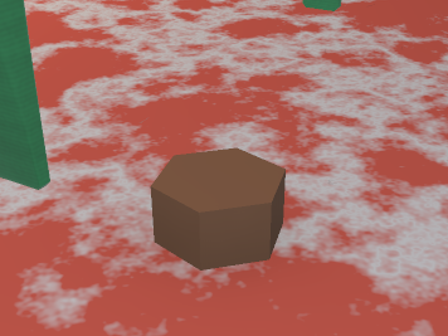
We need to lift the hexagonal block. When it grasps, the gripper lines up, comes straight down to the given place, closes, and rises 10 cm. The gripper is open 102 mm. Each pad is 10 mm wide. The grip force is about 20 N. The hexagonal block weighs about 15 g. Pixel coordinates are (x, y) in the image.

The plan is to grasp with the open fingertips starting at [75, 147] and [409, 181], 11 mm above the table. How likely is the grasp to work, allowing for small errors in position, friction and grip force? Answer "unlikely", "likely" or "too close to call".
unlikely
